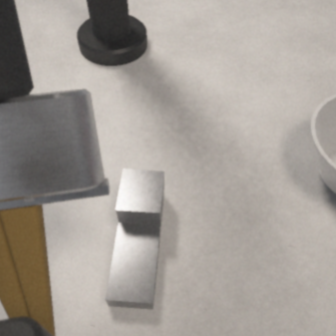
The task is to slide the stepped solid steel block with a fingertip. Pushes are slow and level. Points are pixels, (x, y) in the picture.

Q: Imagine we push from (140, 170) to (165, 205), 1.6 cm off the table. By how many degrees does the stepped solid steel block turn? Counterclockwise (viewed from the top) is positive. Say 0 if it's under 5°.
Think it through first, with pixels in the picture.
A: In the picture, it goes mostly down.
The center of mass is at (139, 227).
The push's line passes right of the center of mass.
Pushing down, right of the center of mass, turns it clockwise.
Answer: -18
